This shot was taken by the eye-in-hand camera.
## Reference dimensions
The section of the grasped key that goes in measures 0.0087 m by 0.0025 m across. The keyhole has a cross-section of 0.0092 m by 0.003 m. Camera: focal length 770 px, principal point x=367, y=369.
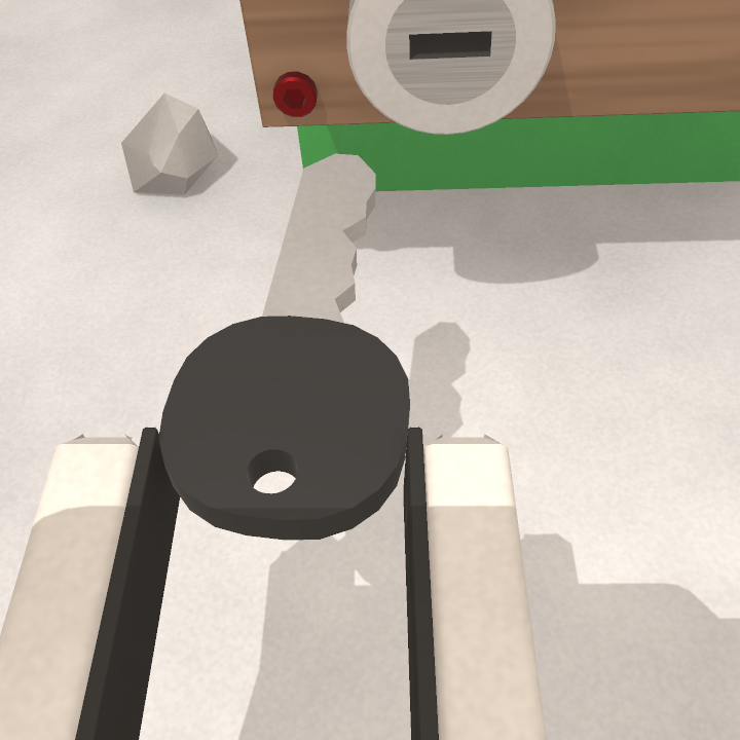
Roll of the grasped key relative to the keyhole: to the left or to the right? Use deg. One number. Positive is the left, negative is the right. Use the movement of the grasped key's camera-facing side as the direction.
-3
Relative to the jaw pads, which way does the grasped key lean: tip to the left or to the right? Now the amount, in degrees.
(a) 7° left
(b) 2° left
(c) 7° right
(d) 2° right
c
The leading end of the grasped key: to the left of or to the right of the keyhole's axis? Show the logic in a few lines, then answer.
Tip at x=347, y=163, keyhole at x=450, y=45
Gap along the axis ≈ 10.4 mm
Pushed straight in, it lands at x=351, y=112
Its miss has a component of 98.6 px to the left
Scale that way ≈ 8.53 px/mm
Offset = 98.6 / 8.53 = 11.6 mm
So: left
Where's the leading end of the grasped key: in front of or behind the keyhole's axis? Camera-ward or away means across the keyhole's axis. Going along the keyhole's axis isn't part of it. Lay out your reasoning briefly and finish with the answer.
Tip at x=347, y=163, keyhole at x=450, y=45
Gap along the axis ≈ 10.4 mm
Pushed straight in, it lands at x=351, y=112
Its miss has a component of 66.7 px away from the viewer
Scale that way ≈ 7.94 px/mm
Offset = 66.7 / 7.94 = 8.4 mm
So: behind
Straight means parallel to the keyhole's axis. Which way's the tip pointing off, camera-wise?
Toward the camera.
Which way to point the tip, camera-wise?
Away from the camera.
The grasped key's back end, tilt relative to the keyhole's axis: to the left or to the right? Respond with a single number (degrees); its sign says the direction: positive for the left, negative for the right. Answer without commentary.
6
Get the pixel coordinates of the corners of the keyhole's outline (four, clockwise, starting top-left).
x=409, y=34, x=492, y=30, x=490, y=56, x=409, y=59
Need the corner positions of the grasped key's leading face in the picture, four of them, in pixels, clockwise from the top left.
x=335, y=153, x=358, y=155, x=358, y=173, x=336, y=171
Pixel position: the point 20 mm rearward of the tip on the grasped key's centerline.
x=317, y=291
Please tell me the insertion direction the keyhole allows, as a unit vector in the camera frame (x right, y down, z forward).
[0.03, -0.76, 0.64]
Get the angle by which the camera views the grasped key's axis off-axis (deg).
38°
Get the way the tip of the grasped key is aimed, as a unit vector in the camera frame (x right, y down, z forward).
[0.13, -0.78, 0.61]
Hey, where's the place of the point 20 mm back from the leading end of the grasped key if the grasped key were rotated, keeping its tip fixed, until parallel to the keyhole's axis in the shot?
x=337, y=286
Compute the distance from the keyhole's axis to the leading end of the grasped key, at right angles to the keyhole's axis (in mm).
14.3 mm
